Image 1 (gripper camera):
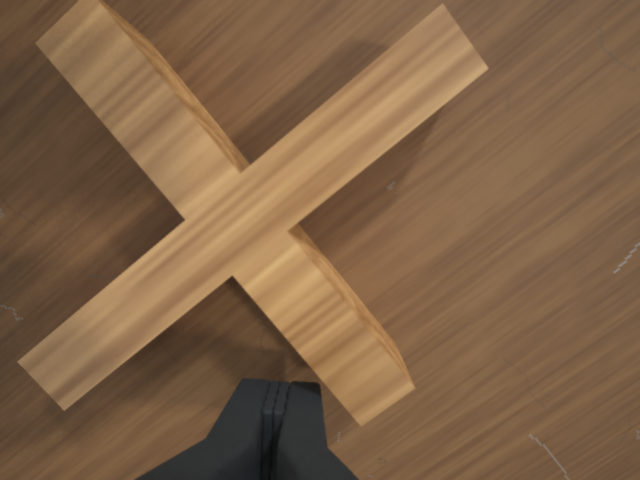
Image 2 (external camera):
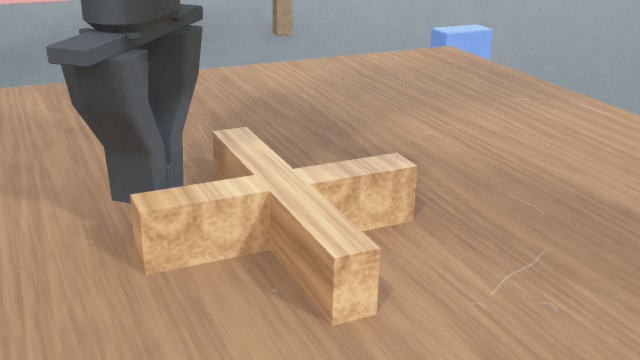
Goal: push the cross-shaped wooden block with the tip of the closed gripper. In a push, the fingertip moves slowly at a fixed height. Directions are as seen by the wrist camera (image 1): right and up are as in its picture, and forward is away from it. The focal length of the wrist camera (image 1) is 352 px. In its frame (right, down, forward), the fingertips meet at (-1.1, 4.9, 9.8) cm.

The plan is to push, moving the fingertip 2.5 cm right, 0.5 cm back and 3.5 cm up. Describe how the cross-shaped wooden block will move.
It slides, and turns counterclockwise by about 30° (seen from above).

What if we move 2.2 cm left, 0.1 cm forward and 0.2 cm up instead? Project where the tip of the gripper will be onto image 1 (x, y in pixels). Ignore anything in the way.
(200, 408)
